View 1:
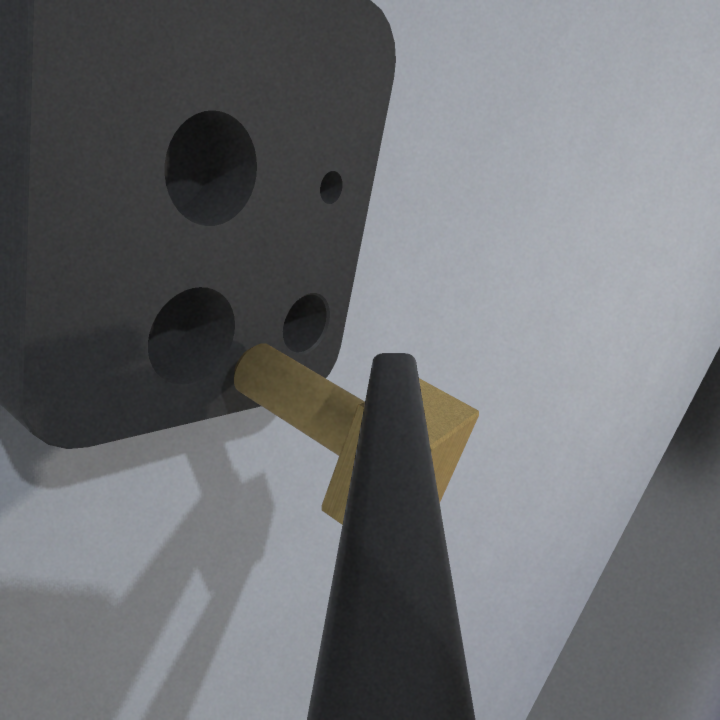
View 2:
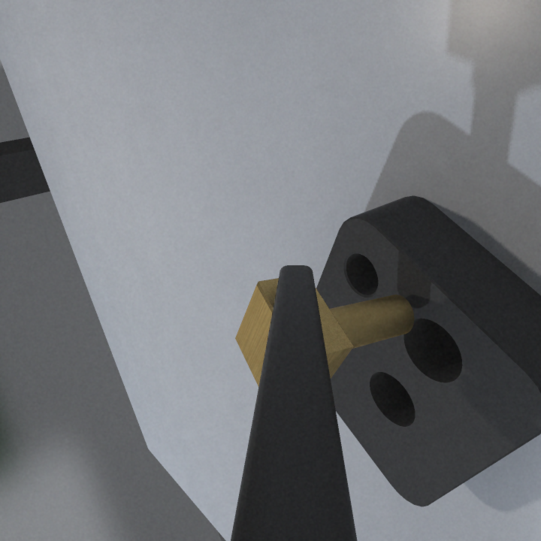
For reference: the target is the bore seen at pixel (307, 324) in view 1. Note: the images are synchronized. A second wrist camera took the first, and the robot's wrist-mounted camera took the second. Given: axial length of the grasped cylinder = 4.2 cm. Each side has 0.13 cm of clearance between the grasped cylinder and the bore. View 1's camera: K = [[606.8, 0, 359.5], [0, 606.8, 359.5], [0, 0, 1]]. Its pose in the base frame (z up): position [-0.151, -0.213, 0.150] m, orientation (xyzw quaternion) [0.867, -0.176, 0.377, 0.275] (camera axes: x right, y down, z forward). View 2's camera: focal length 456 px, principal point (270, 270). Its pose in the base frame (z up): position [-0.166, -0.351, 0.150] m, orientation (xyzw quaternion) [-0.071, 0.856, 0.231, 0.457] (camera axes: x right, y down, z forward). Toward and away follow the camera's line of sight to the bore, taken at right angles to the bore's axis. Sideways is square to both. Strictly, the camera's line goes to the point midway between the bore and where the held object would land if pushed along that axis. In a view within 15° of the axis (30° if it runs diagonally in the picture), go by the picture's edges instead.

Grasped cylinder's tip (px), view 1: (248, 364)
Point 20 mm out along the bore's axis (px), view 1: (378, 356)
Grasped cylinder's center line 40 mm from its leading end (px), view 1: (423, 472)
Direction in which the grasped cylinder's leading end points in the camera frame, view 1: [-0.80, -0.45, 0.40]
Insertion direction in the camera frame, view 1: [-0.75, -0.34, 0.56]
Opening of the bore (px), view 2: (360, 275)
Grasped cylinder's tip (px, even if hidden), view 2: (402, 313)
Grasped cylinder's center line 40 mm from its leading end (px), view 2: (272, 345)
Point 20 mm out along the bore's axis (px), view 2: (307, 299)
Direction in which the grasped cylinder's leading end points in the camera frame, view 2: [0.86, -0.13, 0.50]
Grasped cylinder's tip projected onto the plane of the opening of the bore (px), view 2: (411, 308)
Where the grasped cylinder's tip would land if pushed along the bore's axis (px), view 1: (237, 358)
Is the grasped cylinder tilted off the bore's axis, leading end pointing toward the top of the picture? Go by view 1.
Yes
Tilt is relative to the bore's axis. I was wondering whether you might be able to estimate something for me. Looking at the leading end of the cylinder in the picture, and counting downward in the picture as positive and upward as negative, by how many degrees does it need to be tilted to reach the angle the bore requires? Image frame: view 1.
+4°
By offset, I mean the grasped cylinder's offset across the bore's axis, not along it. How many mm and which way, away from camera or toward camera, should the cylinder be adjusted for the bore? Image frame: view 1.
14.4 mm away from the camera.
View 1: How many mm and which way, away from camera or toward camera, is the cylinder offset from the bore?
14.4 mm toward the camera.
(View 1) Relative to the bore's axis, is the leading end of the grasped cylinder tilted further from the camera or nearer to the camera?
Nearer
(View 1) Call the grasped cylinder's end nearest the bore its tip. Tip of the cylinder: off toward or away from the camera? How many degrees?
Toward, 11°
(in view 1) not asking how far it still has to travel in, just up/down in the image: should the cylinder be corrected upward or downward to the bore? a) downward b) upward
b
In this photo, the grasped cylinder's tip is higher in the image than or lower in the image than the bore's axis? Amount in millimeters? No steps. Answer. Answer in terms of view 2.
Lower, 14.7 mm
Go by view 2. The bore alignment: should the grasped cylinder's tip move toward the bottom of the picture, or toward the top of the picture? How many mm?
Up, 14.7 mm
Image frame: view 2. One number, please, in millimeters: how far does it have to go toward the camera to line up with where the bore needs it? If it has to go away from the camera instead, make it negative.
-12.2 mm
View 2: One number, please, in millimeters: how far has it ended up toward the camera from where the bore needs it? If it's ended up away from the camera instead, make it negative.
+12.2 mm
